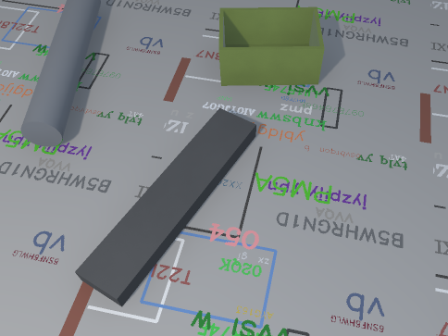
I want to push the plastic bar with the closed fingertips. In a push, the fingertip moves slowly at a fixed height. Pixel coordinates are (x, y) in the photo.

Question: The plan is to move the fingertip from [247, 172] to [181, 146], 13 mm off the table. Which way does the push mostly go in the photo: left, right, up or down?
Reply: left

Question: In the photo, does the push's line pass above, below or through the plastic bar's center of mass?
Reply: Above it

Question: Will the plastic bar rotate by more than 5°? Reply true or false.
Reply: true
